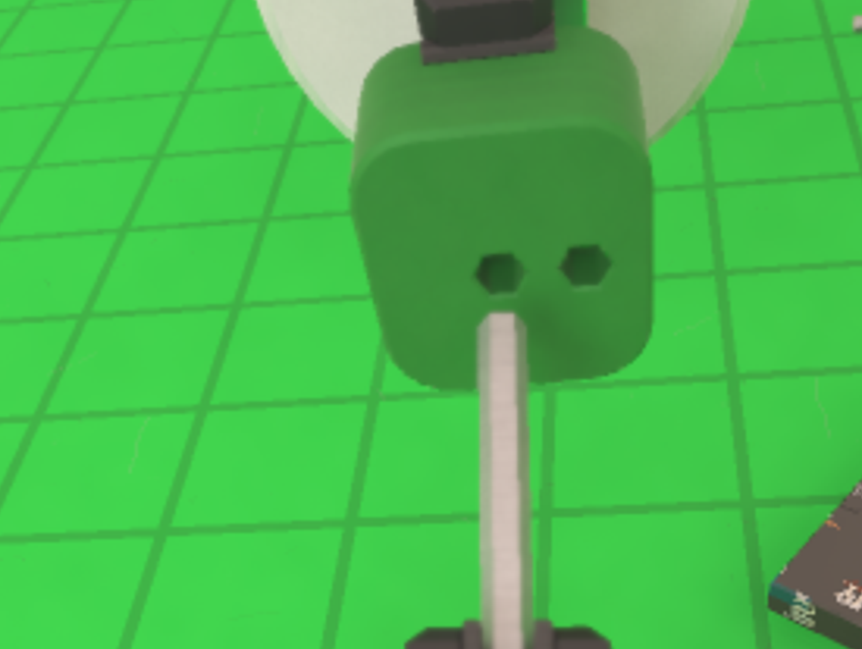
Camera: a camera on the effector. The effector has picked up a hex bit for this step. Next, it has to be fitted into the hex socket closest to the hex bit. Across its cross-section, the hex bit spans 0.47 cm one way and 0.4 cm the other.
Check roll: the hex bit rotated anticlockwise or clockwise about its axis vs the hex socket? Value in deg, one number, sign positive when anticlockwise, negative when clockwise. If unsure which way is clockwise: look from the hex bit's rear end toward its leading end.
-6

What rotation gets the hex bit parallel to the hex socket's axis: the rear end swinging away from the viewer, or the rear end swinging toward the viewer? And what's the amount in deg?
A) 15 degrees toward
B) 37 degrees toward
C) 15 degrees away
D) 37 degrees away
A

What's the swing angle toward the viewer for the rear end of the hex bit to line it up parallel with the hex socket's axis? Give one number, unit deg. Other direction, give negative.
+15

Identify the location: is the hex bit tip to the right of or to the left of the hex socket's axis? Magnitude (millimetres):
0 mm

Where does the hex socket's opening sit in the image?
(500, 276)

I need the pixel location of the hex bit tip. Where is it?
(502, 324)

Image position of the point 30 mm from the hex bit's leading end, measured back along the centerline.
(507, 610)

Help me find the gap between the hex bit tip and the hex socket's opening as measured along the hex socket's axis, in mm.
7 mm

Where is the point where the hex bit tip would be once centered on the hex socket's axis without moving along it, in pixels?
(500, 322)

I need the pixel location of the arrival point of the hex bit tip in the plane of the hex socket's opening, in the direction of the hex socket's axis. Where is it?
(501, 277)
